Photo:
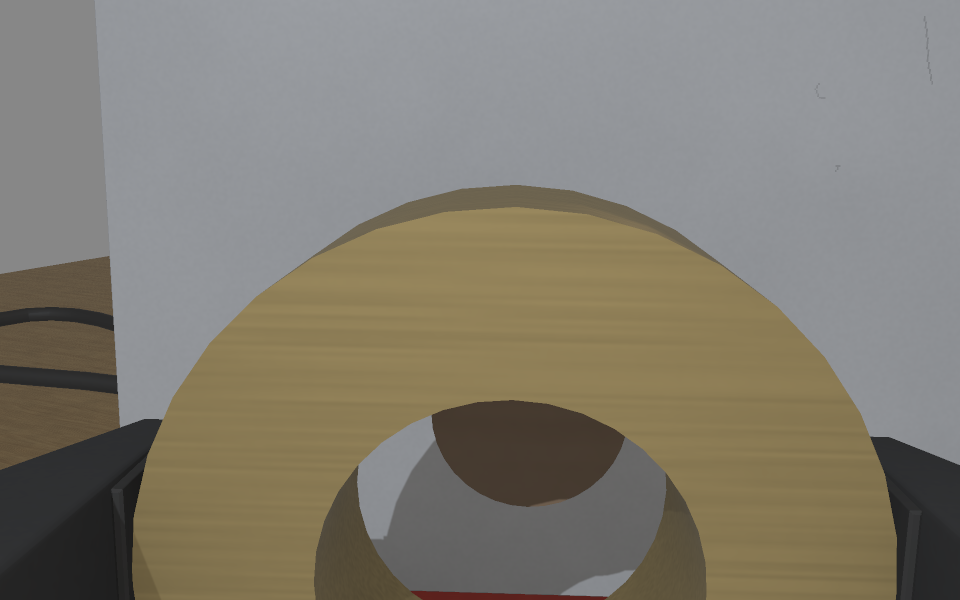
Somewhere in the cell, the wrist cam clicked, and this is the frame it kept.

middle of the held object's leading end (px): (510, 486)
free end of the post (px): (529, 414)
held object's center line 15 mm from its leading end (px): (509, 552)
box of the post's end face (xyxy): [432, 318, 628, 506]
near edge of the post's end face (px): (529, 317)
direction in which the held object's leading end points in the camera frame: [0.04, -0.19, 0.98]
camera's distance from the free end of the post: 10.6 cm
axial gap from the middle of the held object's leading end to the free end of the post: 6.7 mm
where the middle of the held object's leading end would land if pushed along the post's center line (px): (511, 462)
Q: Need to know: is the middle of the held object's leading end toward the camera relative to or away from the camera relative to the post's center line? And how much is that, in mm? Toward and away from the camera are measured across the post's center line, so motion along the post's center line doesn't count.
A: away, 5.5 mm
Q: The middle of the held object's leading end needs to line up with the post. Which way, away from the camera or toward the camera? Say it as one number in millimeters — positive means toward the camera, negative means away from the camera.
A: 5.5
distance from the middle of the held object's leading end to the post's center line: 5.8 mm
